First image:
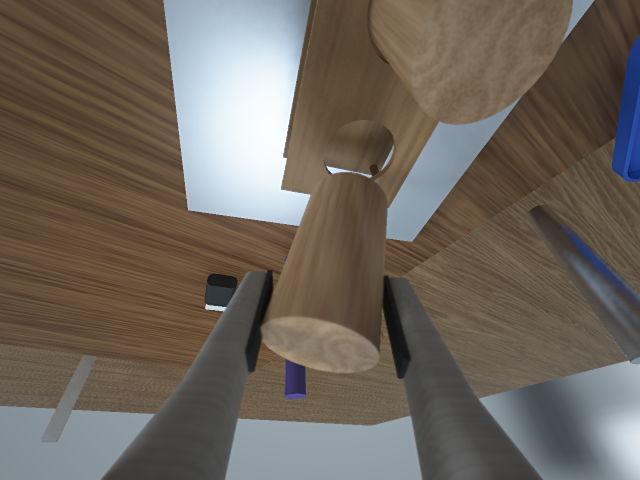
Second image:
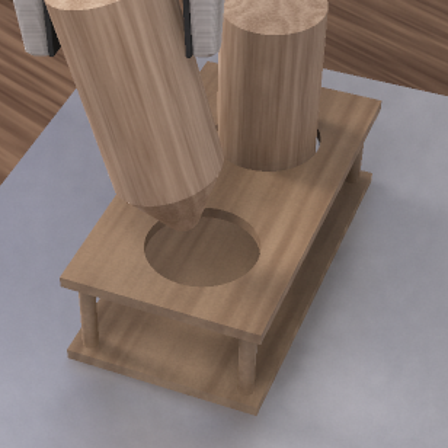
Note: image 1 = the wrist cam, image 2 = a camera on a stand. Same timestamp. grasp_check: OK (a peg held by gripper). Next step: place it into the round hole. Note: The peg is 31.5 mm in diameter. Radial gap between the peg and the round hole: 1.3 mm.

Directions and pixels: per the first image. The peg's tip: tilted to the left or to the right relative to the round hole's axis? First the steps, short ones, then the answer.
Tip at [353, 179]
50 mm back along its center line: [335, 264]
If it were straight, that would be at [374, 269]
The difference has a component of 35.8 px to the left
At about 3.03 px/mm, that's 35.8 / 3.03 = 11.8 mm
Its rear end leans asin(11.8 / 50) = 14° that way, so its tip points to the right
Answer: right
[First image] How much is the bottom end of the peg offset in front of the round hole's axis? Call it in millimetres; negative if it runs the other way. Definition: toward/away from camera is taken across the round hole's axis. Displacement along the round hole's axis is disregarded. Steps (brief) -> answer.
The first image: tip at [353, 179], round hole at [359, 155]
The second image: tip at [185, 222], round hole at [202, 246]
Let g be the gap along the axis, d the offset away from the first image's camera, and s the offset to the right in the first image
s ≈ -5.4 mm
In the first image it looks 9.1 mm out along the axis: 0.55 g + 0.84 d + 0.03 s = 9.1
In the second image it looks 6.5 mm out along the axis: 0.74 g - 0.66 d + 0.13 s = 6.5
Solving: g = 12.4 mm, d = 2.9 mm
Answer: -2.9
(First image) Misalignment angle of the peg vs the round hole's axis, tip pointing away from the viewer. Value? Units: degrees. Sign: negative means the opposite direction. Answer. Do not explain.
7
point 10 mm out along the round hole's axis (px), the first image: [362, 167]
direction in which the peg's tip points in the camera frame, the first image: [0.20, -0.71, 0.68]
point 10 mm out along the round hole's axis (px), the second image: [202, 220]
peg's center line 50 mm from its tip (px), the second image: [136, 73]
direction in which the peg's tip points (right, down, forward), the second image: [0.28, 0.70, 0.65]
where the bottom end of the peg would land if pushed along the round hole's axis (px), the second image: [185, 255]
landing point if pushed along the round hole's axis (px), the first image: [349, 164]
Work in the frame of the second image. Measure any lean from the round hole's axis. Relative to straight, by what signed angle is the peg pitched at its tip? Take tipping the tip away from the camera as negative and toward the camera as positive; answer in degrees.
+4°
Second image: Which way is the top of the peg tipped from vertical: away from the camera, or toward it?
away
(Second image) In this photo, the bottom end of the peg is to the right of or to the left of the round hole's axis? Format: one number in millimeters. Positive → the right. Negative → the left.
-4.7
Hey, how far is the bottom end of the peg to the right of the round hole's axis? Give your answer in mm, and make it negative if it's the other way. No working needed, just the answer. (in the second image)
-4.7
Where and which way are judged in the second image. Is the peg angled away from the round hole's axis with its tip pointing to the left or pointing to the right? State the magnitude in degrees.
right, 15°
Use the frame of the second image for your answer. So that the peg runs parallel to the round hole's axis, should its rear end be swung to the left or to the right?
right
